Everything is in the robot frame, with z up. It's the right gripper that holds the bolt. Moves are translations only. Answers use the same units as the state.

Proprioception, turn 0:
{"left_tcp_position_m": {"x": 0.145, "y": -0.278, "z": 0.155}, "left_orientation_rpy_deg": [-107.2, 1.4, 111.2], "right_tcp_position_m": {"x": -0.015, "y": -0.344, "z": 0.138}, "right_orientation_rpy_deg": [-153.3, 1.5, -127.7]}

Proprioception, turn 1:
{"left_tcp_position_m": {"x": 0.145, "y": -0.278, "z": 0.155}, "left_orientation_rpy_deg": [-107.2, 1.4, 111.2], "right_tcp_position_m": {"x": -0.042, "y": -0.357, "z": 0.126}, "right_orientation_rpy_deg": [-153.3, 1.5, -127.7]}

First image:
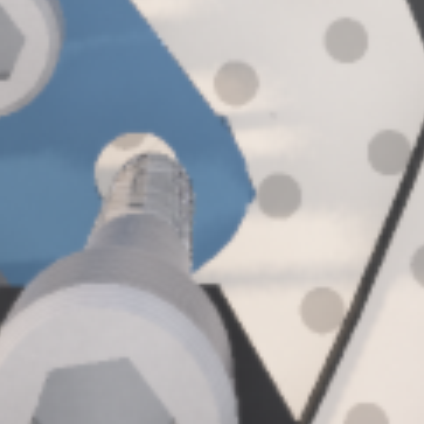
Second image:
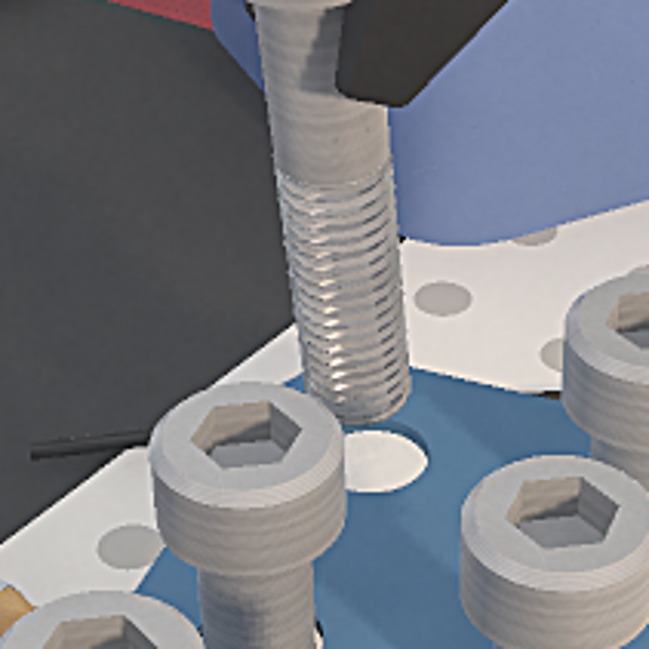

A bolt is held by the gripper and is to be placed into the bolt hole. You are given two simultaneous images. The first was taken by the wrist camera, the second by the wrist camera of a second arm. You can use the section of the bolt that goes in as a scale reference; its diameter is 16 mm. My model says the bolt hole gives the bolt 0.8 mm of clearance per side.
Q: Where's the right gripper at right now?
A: {"x": -0.042, "y": -0.357, "z": 0.126}
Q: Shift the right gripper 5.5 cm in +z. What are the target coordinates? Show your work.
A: Now at {"x": -0.042, "y": -0.357, "z": 0.126}
Move by {"x": 0.000, "y": 0.000, "z": 0.055}
x: -0.042 + 0.000 = -0.042
y: -0.357 + 0.000 = -0.357
z: 0.126 + 0.055 = 0.181
Answer: {"x": -0.042, "y": -0.357, "z": 0.181}
